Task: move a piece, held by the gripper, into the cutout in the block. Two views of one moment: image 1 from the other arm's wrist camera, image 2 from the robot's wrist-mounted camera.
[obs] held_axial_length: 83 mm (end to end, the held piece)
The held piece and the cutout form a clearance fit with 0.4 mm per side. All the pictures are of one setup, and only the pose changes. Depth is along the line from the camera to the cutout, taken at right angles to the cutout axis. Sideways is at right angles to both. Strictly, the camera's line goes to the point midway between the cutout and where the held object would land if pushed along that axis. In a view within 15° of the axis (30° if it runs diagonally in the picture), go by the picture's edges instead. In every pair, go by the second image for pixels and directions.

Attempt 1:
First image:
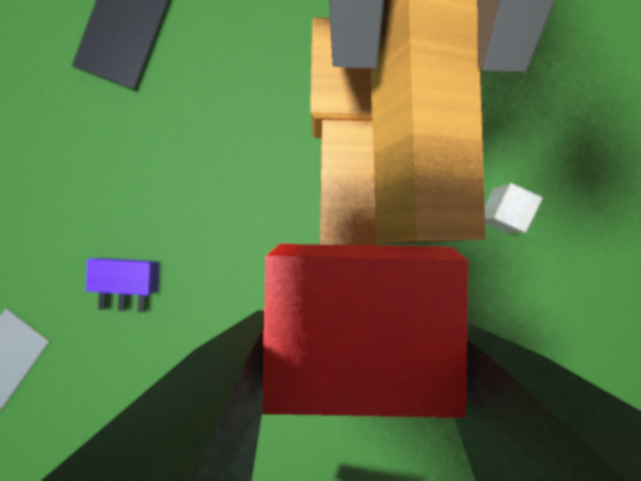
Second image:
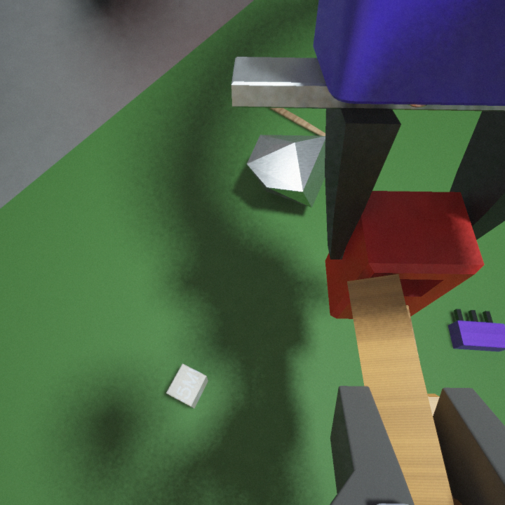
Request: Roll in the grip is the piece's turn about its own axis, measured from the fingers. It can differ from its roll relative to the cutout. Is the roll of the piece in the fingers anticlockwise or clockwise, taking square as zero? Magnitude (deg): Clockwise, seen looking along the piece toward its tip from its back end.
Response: anticlockwise, 19°
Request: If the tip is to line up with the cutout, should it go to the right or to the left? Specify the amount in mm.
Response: right, 10.8 mm
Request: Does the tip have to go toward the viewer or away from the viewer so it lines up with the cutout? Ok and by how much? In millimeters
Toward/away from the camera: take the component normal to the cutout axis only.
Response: away, 9.7 mm
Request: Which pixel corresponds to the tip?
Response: (372, 285)

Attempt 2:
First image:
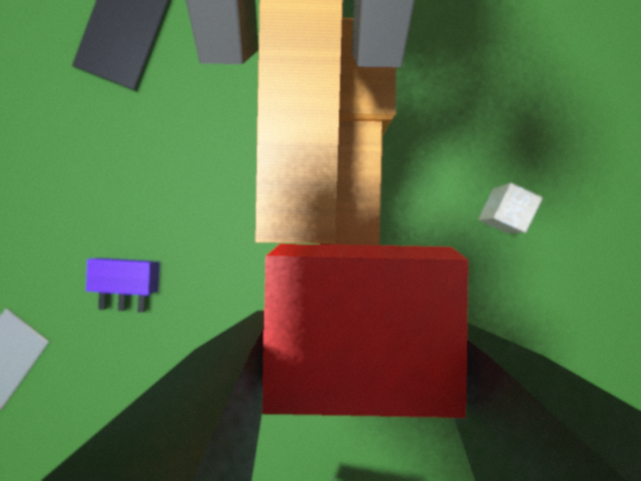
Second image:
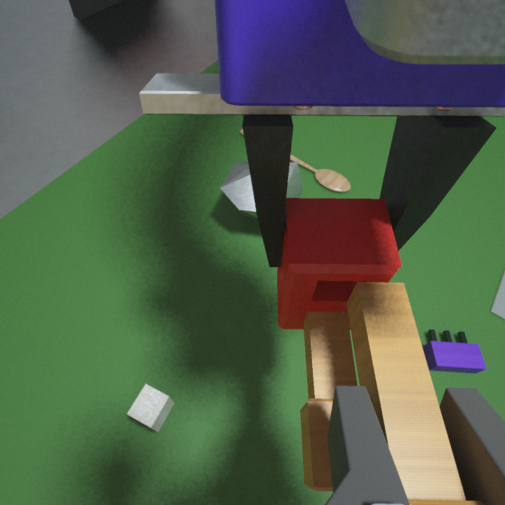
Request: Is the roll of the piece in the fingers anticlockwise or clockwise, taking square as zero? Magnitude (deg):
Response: 0°
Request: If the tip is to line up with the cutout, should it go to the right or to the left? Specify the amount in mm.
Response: left, 11.9 mm
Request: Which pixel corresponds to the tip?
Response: (373, 293)

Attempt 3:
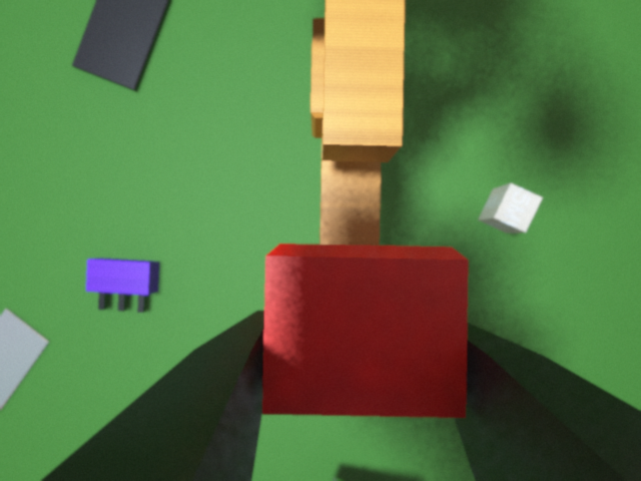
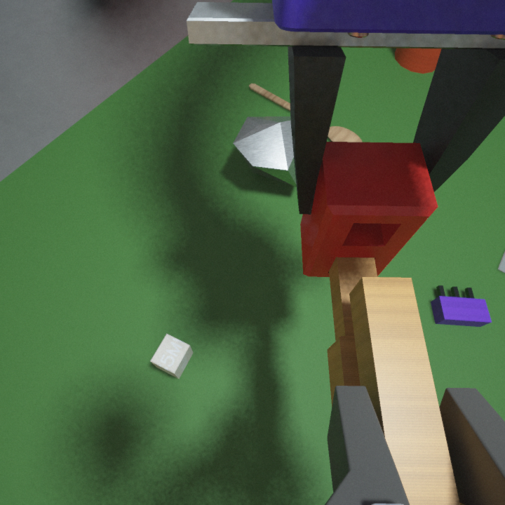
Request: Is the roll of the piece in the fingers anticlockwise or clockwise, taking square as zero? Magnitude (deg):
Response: 0°
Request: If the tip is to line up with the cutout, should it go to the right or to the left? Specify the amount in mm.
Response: 0.0 mm
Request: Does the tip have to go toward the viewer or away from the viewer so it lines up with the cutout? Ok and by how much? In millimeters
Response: 0.0 mm
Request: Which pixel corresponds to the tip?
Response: (378, 286)

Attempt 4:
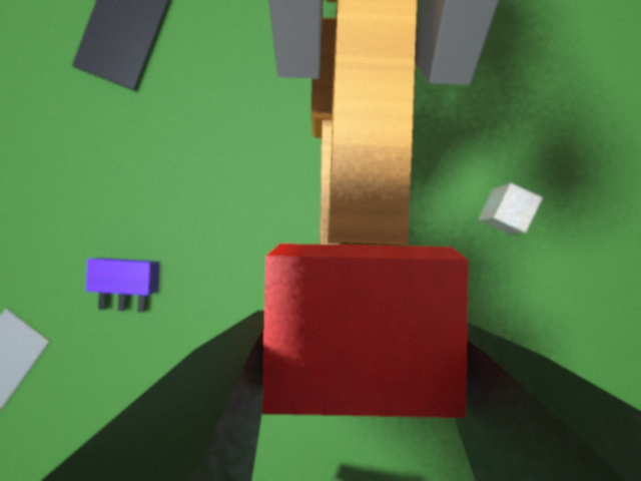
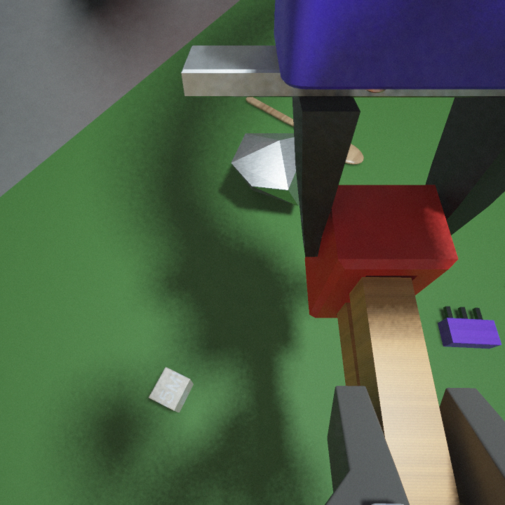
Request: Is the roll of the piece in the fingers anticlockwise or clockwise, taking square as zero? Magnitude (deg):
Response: 0°
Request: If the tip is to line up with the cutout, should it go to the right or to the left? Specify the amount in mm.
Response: right, 1.5 mm
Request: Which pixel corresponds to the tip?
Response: (378, 286)
